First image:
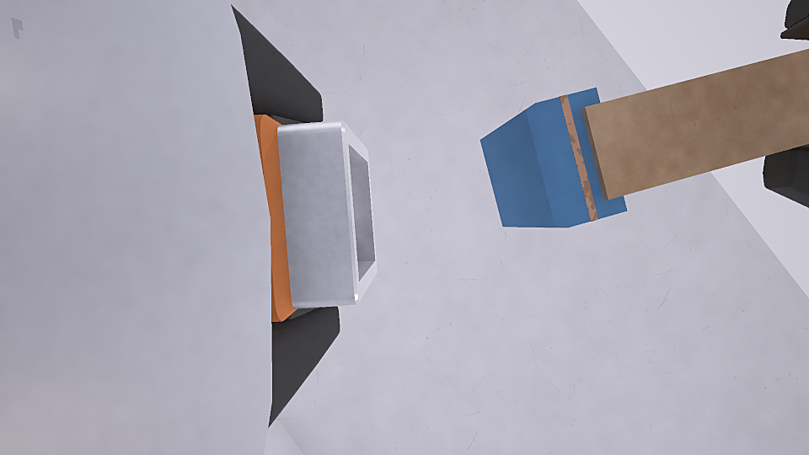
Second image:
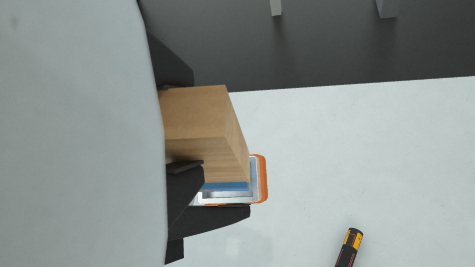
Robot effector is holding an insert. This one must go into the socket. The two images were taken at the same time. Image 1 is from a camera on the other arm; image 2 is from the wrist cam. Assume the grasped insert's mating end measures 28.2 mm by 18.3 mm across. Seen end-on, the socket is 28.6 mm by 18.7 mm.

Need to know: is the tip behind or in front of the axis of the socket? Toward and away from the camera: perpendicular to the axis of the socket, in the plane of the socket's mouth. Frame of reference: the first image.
Behind
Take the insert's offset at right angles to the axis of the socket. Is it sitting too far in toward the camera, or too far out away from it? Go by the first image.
Too far out away from it
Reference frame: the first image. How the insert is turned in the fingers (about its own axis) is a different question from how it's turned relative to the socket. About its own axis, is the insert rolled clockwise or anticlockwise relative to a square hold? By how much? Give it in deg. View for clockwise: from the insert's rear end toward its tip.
Clockwise, 2.7 degrees
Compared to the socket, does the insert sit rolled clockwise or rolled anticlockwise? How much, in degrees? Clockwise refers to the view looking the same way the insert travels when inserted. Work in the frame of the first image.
Clockwise, 0.6 degrees
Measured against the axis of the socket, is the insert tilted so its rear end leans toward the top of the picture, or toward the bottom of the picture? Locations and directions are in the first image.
Up
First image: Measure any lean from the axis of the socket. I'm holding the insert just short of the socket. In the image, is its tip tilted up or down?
Down
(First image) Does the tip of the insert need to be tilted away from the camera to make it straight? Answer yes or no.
yes
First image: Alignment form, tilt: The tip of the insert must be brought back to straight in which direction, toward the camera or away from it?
The tip must be brought back 7.4° away from the camera.
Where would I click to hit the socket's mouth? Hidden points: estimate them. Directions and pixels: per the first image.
[364, 212]
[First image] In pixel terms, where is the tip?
[512, 177]
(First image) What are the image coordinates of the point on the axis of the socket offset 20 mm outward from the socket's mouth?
[487, 203]
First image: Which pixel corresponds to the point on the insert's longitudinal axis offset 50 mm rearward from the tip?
[777, 105]
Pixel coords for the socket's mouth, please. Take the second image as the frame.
[226, 180]
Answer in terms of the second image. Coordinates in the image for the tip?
[218, 172]
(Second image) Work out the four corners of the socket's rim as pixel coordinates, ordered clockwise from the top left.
[200, 164], [251, 161], [253, 196], [202, 198]
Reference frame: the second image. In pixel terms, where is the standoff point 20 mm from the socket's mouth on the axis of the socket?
[214, 181]
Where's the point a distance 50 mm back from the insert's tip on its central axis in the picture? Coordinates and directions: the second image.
[187, 139]
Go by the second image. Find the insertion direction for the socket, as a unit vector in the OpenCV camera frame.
[0.24, 0.11, 0.96]
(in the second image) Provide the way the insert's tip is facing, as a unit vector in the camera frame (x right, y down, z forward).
[0.12, 0.31, 0.94]
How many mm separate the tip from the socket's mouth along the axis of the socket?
24.9 mm
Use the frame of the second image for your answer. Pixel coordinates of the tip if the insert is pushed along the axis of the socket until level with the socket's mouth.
[232, 172]
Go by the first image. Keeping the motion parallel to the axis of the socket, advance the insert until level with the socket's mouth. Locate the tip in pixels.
[364, 188]
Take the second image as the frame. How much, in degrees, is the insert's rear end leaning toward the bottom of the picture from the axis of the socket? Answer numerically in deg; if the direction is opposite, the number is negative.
-11.1
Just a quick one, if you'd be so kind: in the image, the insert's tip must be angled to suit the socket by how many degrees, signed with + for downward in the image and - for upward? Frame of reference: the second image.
-11.1°
